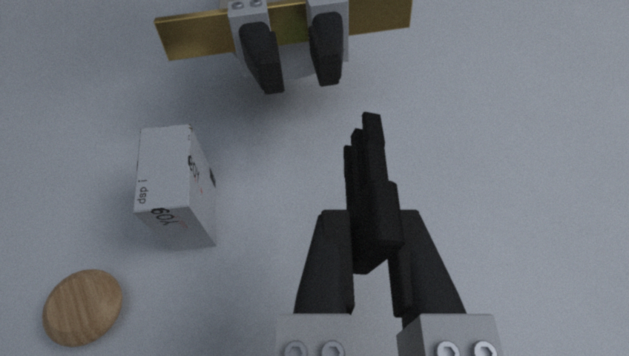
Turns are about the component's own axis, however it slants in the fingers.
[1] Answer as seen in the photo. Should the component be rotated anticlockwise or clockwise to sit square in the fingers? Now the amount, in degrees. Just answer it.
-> 15 degrees anticlockwise

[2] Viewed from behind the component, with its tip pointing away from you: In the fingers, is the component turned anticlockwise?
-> no
